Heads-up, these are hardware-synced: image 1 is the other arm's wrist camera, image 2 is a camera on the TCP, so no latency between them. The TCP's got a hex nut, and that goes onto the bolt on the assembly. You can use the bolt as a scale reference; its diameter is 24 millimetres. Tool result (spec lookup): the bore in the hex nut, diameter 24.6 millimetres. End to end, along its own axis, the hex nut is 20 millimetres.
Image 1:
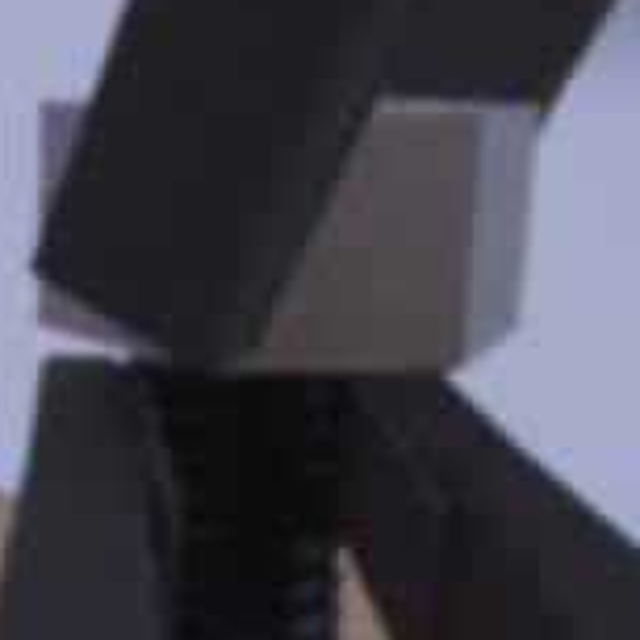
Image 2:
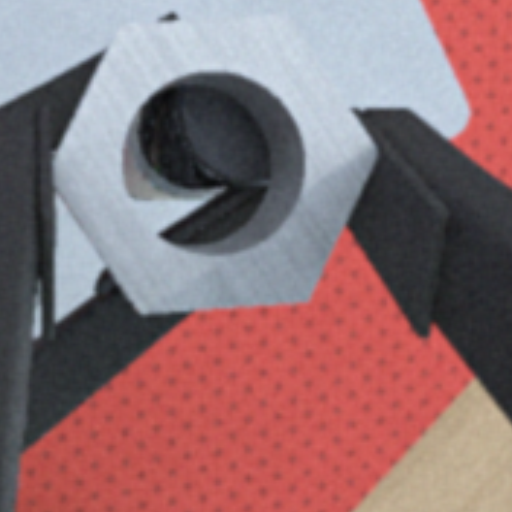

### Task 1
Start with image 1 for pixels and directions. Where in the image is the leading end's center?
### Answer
(277, 328)
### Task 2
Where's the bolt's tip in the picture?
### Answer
(238, 313)
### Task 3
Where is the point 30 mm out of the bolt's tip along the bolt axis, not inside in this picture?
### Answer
(249, 4)
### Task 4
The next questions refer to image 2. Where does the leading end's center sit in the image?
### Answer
(190, 164)
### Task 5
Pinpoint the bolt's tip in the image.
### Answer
(253, 110)
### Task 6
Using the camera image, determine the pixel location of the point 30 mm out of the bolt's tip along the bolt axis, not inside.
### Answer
(305, 90)
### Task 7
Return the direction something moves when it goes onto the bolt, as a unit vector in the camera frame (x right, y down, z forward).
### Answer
[-0.03, 0.07, 1.00]
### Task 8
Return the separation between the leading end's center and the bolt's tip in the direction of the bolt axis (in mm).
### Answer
1 mm
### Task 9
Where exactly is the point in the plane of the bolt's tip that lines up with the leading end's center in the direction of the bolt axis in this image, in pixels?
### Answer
(190, 164)
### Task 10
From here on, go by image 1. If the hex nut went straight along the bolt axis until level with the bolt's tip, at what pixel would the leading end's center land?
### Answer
(277, 334)
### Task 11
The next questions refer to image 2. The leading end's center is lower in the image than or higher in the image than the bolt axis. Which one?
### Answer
Lower
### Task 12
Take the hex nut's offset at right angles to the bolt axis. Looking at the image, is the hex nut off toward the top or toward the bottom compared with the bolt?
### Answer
It's off toward the bottom of the image.
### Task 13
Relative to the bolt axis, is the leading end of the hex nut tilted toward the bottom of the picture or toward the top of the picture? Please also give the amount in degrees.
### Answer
Up, 1.0°
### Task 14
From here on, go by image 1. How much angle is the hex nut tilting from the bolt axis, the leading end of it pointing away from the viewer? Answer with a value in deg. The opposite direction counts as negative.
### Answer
0.7
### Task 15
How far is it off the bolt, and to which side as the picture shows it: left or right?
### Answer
4 mm to the right
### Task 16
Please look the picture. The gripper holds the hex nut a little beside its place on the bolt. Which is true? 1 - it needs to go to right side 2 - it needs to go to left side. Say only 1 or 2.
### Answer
2
